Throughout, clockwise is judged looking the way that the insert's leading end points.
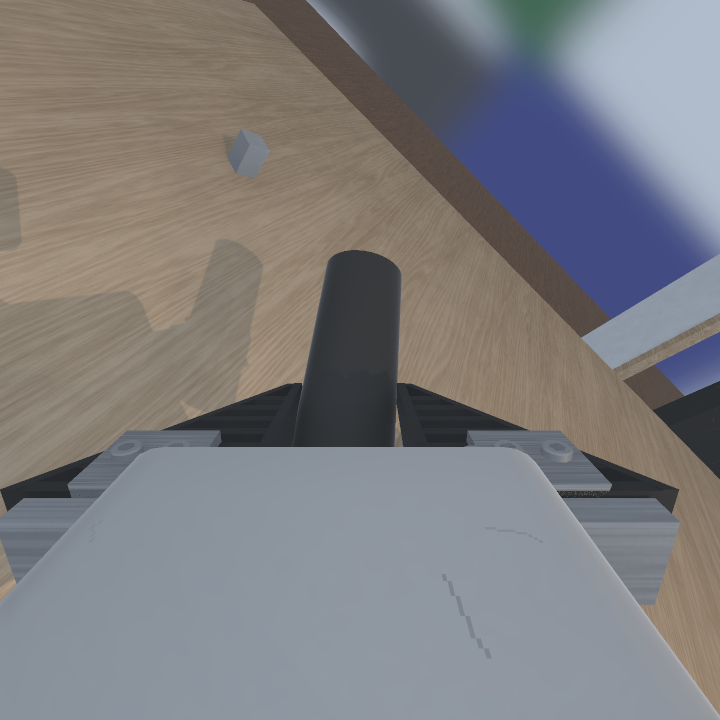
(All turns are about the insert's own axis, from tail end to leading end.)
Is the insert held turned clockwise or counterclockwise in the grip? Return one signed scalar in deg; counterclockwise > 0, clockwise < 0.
-13
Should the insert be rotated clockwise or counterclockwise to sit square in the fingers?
counterclockwise
